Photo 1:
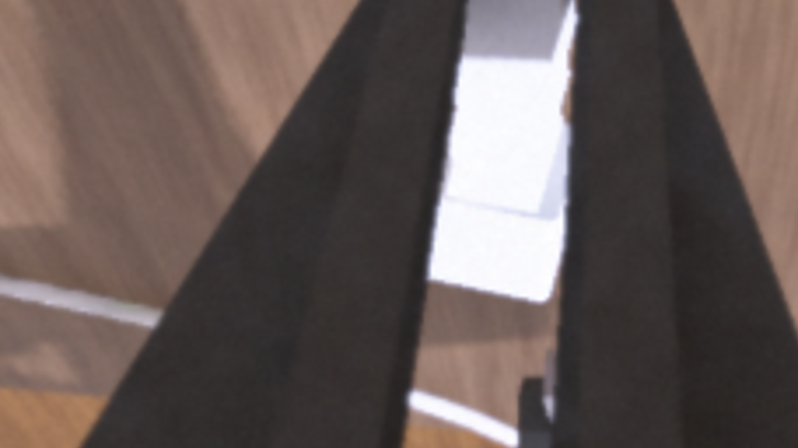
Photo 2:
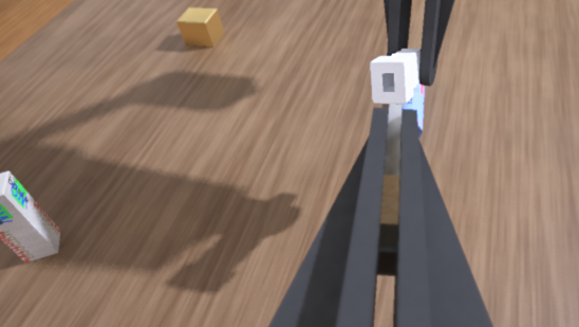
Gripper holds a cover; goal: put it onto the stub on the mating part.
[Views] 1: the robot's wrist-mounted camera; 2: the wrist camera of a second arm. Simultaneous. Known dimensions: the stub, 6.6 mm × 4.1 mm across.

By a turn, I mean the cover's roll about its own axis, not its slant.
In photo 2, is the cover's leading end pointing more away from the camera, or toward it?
Toward

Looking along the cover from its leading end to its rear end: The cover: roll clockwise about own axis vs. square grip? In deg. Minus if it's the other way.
-8
